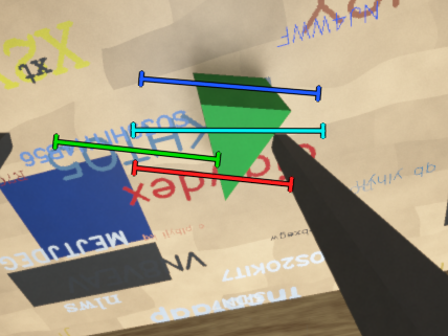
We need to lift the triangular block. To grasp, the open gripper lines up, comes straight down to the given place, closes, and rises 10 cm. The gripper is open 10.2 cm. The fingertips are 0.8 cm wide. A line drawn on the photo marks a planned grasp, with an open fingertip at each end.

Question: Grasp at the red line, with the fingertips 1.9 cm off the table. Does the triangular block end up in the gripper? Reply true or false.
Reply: true
